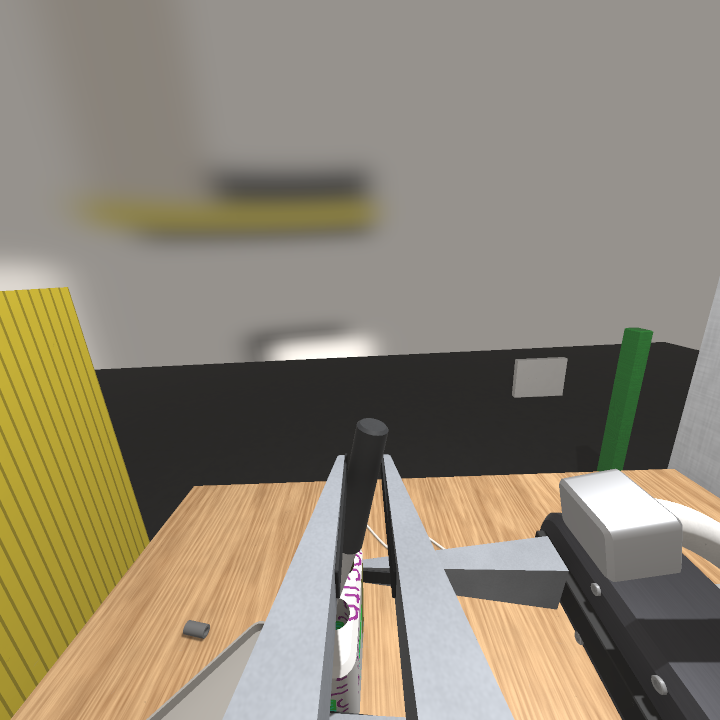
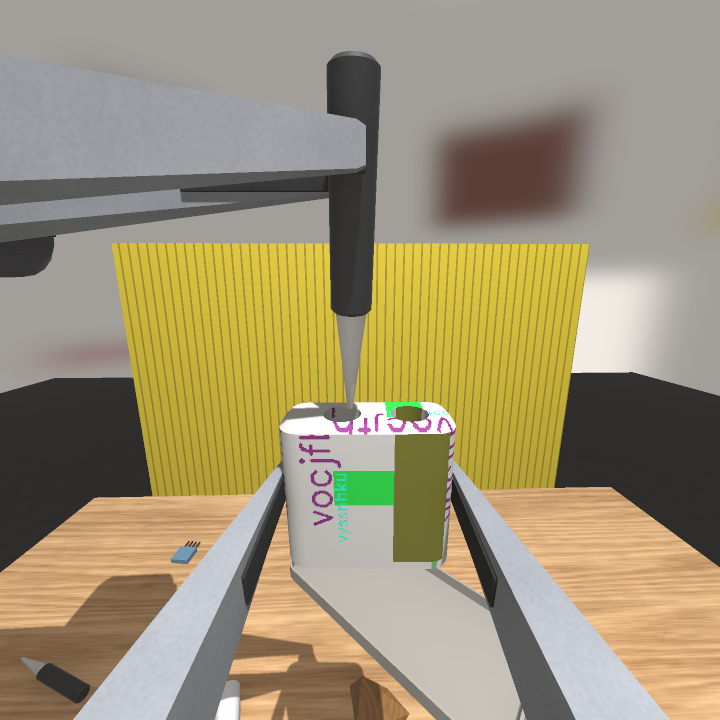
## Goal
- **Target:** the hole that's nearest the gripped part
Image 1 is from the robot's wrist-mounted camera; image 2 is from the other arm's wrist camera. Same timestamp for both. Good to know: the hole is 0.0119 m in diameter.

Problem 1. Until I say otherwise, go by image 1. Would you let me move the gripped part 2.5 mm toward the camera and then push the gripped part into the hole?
No. Tilt the gripped part's rear end 11° left, pivoting on its tip. Then make that move, and guide it straight in.
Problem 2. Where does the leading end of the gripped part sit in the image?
(335, 603)
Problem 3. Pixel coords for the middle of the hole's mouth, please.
(335, 613)
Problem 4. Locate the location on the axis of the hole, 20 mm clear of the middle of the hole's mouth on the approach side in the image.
(333, 576)
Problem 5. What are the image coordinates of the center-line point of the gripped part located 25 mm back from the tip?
(345, 555)
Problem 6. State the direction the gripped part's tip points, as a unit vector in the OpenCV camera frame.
[-0.18, 0.95, 0.27]
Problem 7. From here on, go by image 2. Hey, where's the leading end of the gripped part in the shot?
(350, 407)
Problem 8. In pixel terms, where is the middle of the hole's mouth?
(342, 413)
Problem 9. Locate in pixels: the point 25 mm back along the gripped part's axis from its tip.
(350, 332)
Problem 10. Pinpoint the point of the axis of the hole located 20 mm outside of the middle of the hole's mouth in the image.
(340, 351)
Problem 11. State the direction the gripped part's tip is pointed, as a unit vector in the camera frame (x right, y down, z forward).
[-0.02, 0.90, 0.43]
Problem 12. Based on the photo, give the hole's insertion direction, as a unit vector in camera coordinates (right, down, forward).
[0.01, 0.97, 0.25]
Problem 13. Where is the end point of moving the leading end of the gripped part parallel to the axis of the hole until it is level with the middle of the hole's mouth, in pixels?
(350, 413)
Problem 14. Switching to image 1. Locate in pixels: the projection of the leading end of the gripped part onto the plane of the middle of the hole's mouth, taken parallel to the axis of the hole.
(335, 606)
